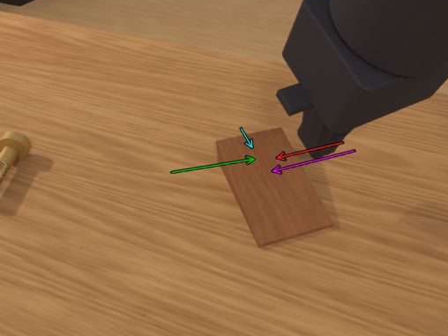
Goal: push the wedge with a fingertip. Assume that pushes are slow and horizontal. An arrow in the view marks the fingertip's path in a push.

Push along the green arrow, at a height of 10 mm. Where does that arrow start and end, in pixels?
From (171, 172) to (254, 159)

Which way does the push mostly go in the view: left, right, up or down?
right

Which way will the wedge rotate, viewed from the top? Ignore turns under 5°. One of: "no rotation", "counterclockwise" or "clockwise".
clockwise
